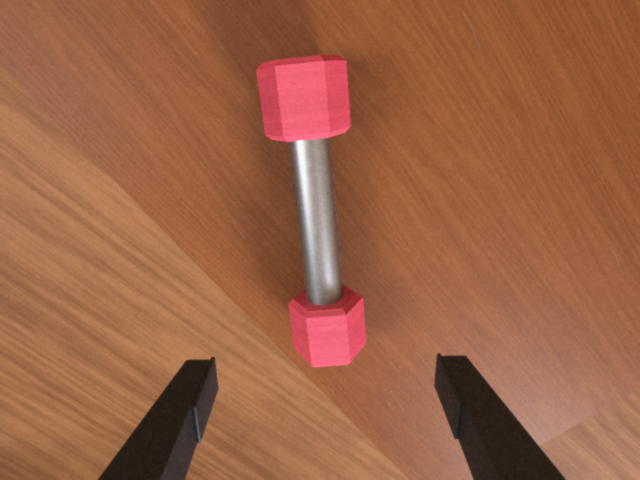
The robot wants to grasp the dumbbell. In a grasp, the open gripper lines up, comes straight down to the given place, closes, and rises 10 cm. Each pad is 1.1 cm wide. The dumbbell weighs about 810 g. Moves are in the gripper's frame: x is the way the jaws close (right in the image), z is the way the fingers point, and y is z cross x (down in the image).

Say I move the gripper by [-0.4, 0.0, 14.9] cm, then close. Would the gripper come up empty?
No.

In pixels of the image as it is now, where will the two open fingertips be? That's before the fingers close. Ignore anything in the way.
[265, 217] and [366, 215]
